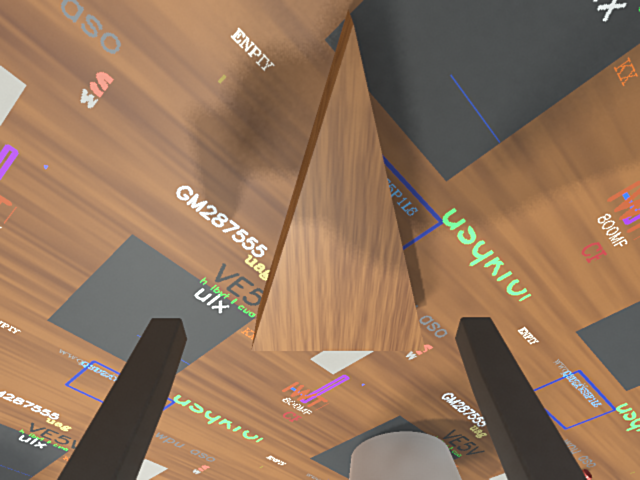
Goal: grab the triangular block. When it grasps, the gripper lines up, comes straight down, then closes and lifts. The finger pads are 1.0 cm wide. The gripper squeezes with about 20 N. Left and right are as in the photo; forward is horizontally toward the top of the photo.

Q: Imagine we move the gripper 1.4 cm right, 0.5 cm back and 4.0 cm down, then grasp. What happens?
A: It's held firmly, and lifts cleanly.
